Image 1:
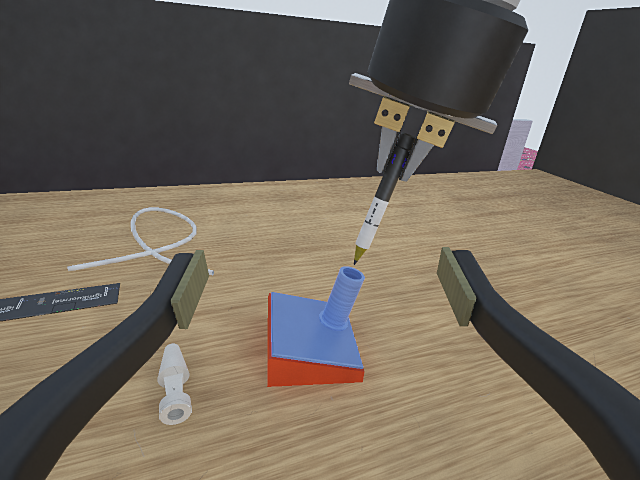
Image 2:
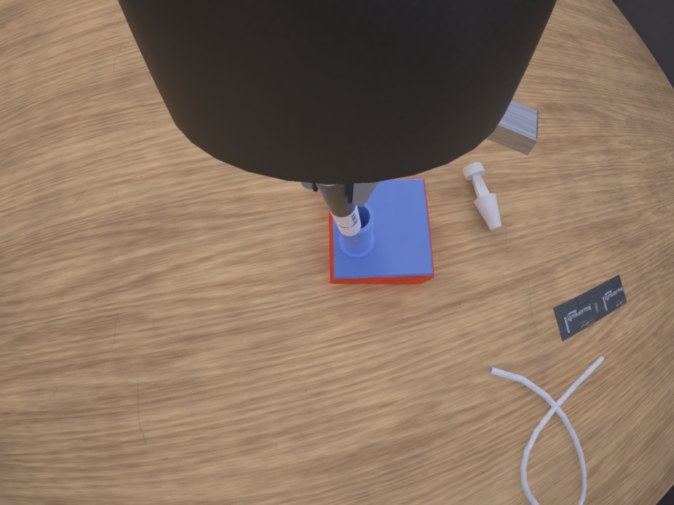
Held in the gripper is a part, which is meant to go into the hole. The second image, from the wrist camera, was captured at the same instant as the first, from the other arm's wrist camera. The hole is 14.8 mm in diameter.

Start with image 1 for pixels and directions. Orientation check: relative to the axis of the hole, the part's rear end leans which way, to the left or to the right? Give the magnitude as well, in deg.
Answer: right, 0.7°
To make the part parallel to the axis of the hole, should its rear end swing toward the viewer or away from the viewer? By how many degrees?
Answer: toward, 7.2°
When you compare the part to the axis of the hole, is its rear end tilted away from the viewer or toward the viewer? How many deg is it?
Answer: away, 7.2°
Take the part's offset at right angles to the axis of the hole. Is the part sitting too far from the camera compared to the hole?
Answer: Yes
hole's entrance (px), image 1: (352, 273)
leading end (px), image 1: (354, 264)
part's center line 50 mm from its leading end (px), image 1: (379, 203)
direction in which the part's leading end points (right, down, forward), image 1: [-0.34, 0.89, 0.30]
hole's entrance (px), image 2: (356, 216)
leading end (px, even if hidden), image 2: (351, 231)
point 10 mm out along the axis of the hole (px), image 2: (356, 209)
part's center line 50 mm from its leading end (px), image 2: (342, 205)
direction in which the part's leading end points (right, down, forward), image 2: [0.11, 0.15, 0.98]
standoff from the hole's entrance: 2.7 mm
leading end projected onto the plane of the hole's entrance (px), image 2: (352, 233)
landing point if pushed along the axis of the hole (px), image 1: (353, 267)
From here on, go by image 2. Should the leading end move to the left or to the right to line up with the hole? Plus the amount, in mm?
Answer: right, 2.6 mm
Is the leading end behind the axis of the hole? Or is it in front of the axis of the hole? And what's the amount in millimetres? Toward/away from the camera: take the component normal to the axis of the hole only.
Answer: in front, 9.6 mm
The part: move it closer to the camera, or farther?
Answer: Farther
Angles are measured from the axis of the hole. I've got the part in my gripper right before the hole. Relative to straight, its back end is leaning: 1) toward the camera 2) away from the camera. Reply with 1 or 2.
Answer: 1
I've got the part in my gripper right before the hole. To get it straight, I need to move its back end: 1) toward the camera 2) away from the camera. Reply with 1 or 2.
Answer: 2
